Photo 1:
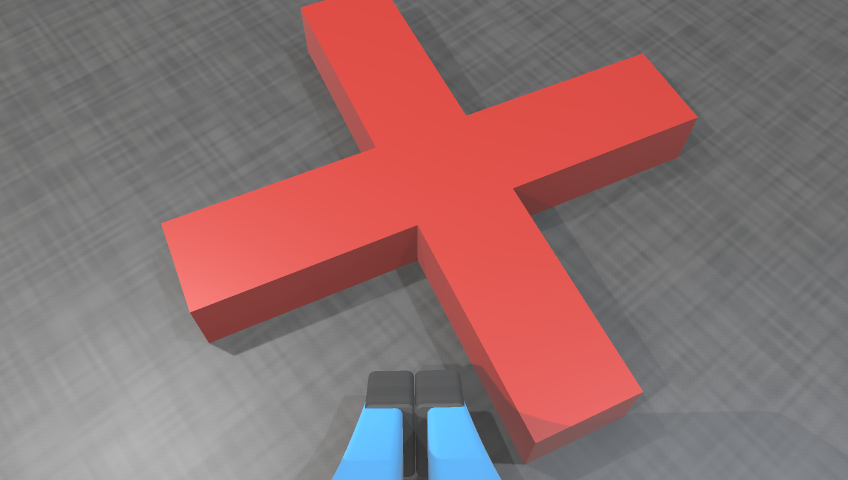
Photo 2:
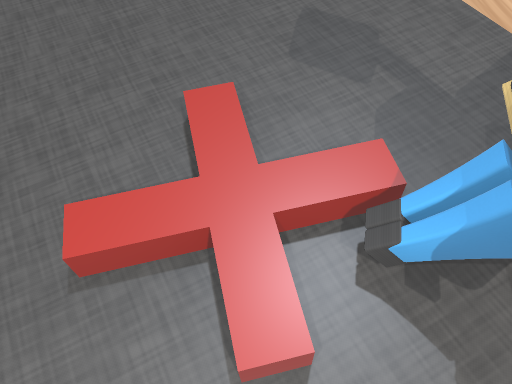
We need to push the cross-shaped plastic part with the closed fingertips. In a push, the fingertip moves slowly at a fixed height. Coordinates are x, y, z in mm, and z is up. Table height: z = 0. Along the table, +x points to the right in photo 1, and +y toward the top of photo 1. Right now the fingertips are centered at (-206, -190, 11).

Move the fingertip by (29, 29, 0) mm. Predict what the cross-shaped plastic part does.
It slides, and turns counterclockwise by about 20° (seen from above).

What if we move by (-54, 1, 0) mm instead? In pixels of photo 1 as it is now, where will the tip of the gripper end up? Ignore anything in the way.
(181, 398)

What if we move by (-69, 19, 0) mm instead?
(131, 326)
